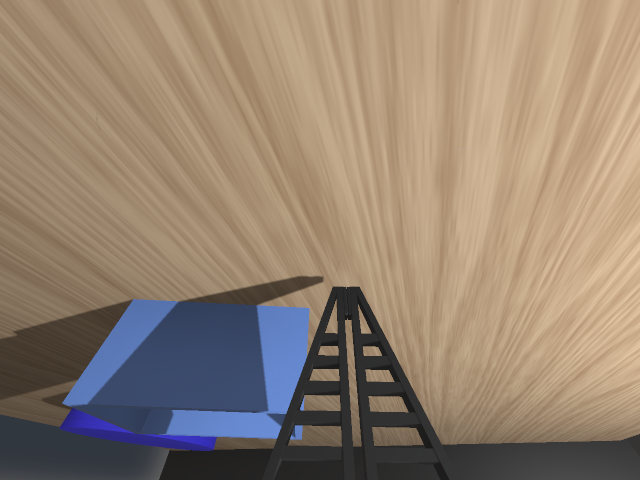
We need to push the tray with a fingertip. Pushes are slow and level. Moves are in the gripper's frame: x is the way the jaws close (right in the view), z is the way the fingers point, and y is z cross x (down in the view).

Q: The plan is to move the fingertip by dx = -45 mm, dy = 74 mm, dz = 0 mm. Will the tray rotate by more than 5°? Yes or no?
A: Yes

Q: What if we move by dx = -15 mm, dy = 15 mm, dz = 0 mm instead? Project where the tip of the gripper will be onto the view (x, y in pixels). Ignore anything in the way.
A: (314, 307)

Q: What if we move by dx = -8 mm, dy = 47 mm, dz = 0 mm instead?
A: (328, 336)

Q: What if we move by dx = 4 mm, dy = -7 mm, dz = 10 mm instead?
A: (353, 263)

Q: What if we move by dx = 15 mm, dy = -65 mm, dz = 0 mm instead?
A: (414, 149)

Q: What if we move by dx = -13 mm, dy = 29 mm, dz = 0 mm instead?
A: (318, 321)

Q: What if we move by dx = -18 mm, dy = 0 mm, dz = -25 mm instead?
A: (302, 344)
